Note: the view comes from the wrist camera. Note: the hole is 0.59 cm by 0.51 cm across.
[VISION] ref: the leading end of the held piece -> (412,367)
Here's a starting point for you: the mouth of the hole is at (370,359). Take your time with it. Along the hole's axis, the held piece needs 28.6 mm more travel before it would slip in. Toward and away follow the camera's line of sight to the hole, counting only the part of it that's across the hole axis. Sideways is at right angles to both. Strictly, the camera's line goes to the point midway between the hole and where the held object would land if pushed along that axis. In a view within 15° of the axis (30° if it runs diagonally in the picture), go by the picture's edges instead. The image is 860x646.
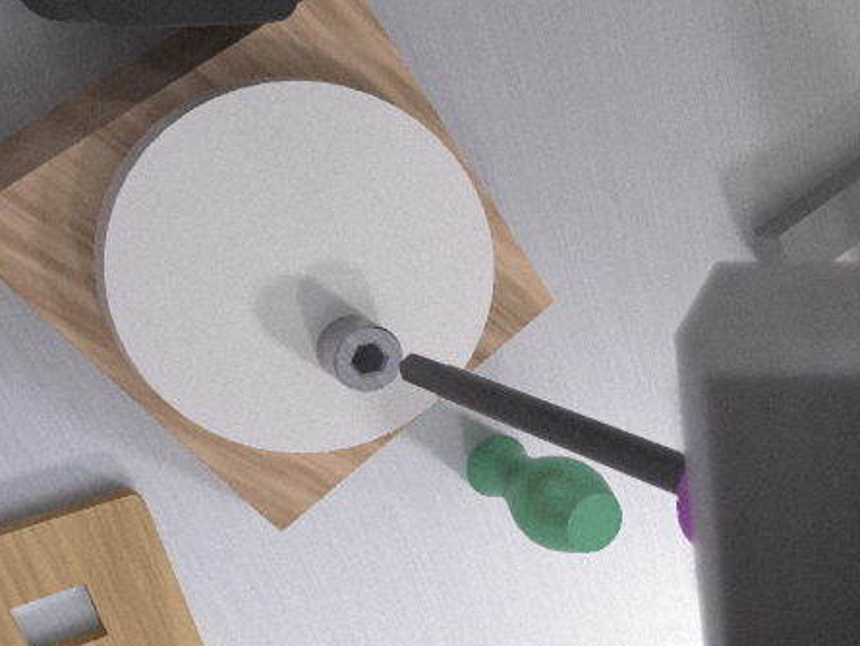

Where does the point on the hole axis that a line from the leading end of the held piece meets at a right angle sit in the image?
(453,410)

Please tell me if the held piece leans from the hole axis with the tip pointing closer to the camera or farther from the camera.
Farther

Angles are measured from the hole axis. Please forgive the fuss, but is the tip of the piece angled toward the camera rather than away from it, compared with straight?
No

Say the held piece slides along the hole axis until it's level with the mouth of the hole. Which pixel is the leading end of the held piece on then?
(329,318)

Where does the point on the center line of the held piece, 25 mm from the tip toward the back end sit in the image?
(501,403)

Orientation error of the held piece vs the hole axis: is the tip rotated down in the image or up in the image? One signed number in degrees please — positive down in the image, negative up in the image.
5

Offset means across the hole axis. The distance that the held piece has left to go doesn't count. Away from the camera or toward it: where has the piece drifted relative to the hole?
Toward it

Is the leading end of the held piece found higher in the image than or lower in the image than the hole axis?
Higher

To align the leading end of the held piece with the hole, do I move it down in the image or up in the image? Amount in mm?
2.5 mm down

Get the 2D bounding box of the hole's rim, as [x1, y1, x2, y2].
[353, 344, 385, 374]

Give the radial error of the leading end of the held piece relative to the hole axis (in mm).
10.2
